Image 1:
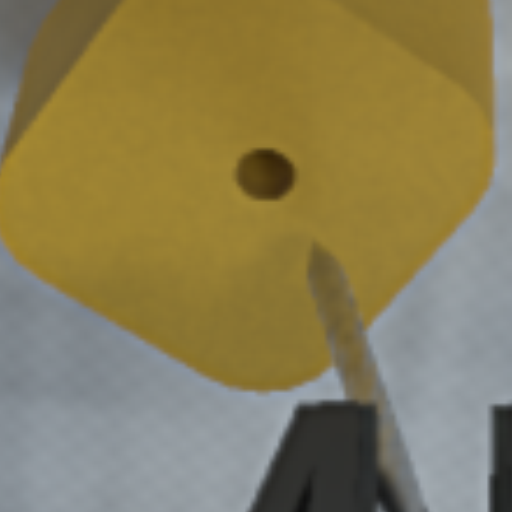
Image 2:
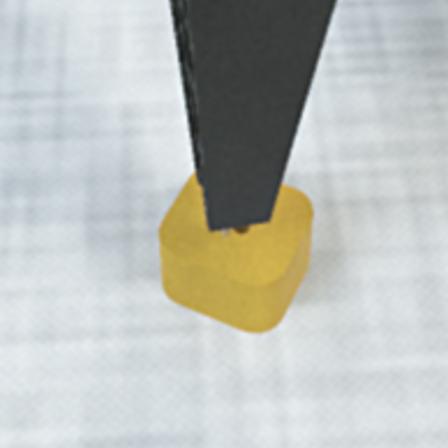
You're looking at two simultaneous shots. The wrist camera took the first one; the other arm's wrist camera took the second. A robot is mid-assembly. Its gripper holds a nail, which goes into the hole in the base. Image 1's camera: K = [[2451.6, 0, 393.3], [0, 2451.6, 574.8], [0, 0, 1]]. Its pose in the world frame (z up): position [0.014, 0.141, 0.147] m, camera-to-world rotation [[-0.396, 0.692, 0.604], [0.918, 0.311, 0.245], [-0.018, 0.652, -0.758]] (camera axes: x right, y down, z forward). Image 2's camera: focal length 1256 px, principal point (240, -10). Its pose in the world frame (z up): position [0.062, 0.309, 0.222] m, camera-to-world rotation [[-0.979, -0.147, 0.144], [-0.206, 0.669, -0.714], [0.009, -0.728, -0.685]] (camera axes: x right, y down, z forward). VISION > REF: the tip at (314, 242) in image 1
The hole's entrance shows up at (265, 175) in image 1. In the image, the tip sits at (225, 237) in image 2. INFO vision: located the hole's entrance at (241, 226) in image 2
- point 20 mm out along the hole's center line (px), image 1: (244, 367)
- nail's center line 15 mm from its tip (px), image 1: (361, 382)
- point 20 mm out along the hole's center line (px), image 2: (242, 162)
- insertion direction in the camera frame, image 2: [-0.01, 0.73, 0.69]
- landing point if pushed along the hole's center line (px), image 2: (225, 241)
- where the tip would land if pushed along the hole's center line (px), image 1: (315, 229)
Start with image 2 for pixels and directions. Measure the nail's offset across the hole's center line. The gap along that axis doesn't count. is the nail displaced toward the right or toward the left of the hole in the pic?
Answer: toward the left
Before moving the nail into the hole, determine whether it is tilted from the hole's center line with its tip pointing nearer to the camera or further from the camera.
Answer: further
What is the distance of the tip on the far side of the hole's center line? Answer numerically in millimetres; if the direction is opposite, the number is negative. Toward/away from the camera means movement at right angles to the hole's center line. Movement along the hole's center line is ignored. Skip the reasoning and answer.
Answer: -3.7
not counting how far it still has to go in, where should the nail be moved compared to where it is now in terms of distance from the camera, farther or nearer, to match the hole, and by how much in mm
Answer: farther, 3.7 mm
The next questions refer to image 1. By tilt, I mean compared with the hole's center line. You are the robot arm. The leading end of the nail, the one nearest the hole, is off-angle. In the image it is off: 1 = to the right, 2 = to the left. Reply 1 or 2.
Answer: 2
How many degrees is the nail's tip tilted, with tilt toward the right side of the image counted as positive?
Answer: -13°
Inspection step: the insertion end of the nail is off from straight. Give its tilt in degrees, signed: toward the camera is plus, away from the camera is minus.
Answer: -2°
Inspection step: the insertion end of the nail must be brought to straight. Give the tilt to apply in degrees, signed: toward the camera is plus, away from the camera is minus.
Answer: 2°
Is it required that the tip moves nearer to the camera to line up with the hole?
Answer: yes
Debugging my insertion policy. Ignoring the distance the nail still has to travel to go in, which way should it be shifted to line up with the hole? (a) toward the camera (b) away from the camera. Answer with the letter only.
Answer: a
